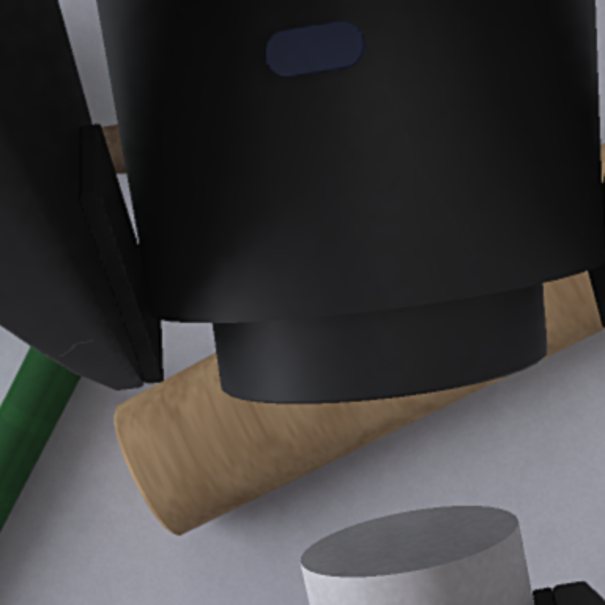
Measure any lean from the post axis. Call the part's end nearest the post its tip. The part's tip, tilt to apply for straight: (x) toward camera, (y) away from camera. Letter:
x
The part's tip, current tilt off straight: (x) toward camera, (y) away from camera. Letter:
y
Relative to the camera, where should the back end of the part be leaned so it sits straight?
Away from the camera
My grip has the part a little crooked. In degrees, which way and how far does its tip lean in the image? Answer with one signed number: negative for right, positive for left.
5.3°
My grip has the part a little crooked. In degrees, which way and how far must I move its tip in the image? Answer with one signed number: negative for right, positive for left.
-5.3°
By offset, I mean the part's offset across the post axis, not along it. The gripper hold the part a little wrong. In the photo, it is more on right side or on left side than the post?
Right side
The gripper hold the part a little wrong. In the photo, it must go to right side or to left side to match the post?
Left side
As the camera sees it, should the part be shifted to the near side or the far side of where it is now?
the near side
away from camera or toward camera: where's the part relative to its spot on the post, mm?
away from camera, 7 mm
